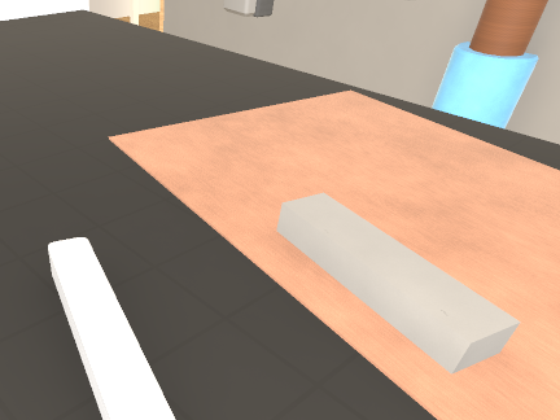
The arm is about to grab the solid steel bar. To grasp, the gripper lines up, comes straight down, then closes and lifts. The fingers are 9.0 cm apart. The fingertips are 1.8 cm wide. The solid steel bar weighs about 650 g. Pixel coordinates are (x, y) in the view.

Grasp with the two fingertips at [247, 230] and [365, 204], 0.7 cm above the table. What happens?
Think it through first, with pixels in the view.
Way in: clear.
The fingers overlap it by 1.3 cm from their tips.
Width at the pads: 3.2 cm
Once gripped, the pads press on it head-on.
Weight: about 650 g
Center of mass: [377, 268], 6.2 cm horizontally from the middle of where it's gripped
That's more twist than the pads can resist.
Answer: It swings in the fingers, since they grip too far from its center of mass.
